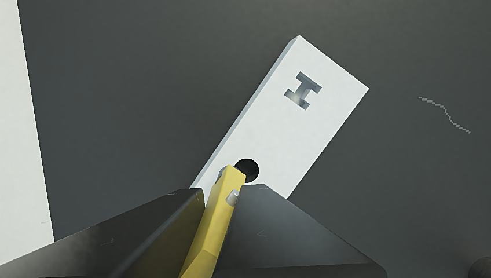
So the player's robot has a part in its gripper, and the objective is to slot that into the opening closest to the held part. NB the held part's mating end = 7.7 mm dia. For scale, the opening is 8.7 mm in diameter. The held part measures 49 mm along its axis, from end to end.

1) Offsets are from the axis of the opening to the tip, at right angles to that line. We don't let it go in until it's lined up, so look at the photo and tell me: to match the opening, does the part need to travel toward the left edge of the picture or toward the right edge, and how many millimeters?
Toward the right edge, 5 mm

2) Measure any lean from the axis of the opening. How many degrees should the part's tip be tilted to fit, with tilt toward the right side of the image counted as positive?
-5.9°
